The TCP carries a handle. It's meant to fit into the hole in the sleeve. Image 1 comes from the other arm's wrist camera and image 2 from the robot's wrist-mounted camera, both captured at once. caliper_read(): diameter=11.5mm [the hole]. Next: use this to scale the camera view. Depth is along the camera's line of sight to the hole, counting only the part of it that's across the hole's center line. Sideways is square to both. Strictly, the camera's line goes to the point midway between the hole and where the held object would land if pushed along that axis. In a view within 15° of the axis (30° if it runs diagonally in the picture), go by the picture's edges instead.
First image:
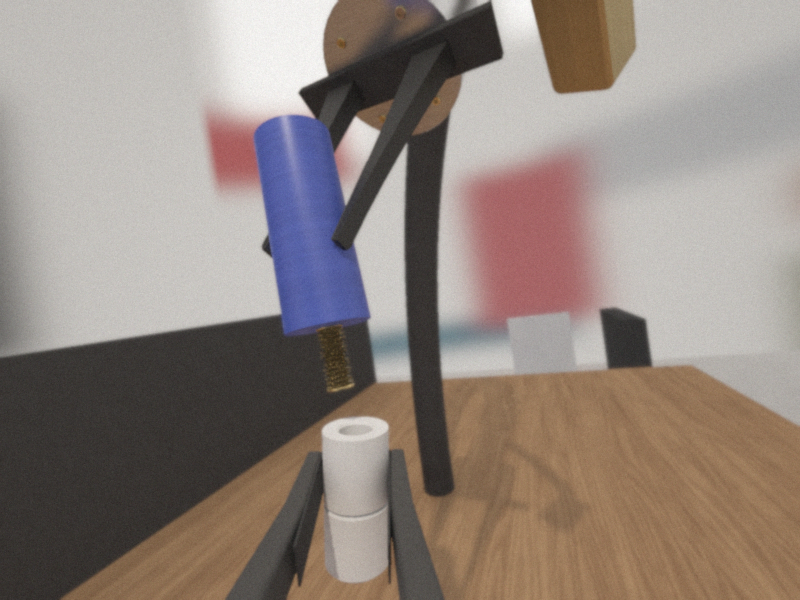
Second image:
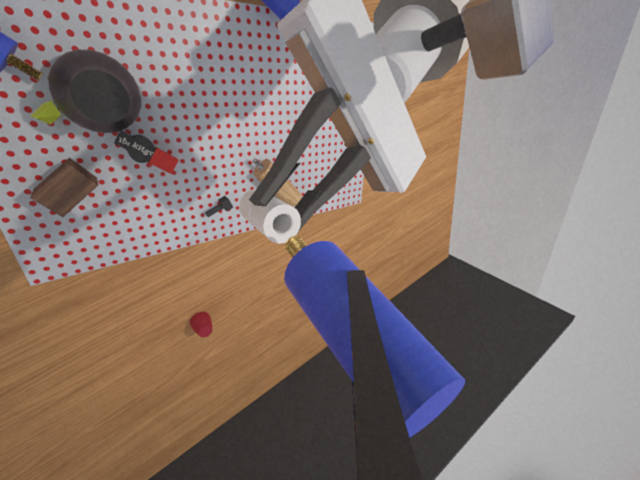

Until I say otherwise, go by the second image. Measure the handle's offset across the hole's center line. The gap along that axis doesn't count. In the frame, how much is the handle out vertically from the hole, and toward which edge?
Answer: 4.9 mm, toward the bottom edge
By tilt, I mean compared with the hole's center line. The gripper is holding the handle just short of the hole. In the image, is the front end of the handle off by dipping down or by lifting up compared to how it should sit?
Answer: up
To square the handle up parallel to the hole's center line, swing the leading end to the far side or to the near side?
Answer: far side
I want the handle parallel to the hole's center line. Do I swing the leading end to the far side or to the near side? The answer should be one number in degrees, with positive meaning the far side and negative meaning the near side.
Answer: 9.7
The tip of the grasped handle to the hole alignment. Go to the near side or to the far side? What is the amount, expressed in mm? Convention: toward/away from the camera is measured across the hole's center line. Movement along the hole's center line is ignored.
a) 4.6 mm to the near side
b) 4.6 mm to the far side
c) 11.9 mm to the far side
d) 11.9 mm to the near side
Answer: a
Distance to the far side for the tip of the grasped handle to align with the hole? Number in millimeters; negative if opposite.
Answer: -4.6
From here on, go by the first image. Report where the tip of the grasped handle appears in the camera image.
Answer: (340, 388)
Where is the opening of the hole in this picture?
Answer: (355, 427)
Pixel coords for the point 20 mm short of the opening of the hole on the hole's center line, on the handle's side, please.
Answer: (354, 369)
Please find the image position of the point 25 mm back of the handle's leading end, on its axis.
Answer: (327, 319)
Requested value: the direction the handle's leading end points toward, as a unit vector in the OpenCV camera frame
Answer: [0.21, 0.97, -0.12]
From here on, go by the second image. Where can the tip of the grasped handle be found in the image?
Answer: (293, 243)
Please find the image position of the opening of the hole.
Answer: (282, 224)
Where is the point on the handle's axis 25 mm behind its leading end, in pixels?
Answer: (316, 271)
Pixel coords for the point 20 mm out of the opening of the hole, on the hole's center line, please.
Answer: (299, 235)
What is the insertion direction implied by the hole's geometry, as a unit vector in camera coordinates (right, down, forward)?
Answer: [-0.50, -0.32, 0.81]
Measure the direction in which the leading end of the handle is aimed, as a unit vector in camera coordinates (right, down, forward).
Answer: [-0.49, -0.53, 0.69]
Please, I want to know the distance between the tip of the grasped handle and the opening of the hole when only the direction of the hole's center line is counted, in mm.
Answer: 12.6 mm
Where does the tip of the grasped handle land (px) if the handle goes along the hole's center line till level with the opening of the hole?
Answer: (283, 235)
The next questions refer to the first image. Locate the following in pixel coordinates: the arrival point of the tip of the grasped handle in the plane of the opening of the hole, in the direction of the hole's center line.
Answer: (341, 424)
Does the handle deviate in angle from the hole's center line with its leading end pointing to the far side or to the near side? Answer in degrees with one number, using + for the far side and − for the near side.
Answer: -9.5
